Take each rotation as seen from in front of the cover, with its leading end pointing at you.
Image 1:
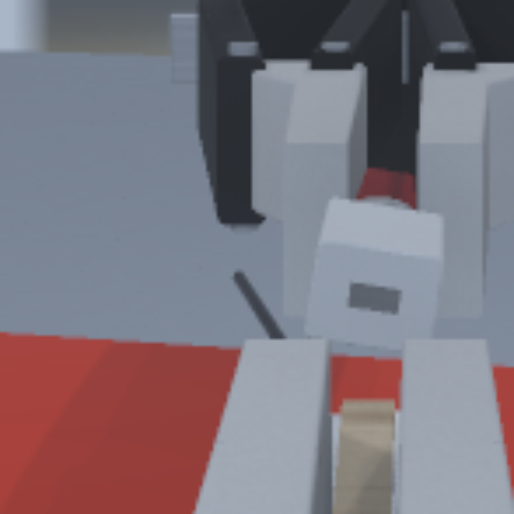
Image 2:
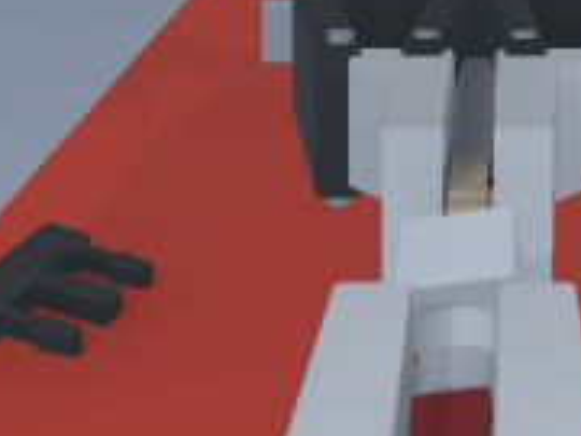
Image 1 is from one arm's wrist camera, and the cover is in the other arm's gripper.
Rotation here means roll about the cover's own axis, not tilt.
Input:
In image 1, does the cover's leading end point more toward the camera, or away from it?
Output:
toward

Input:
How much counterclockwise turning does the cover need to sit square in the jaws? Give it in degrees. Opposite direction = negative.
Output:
9

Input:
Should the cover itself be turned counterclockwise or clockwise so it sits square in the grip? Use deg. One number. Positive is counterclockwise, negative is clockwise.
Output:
9
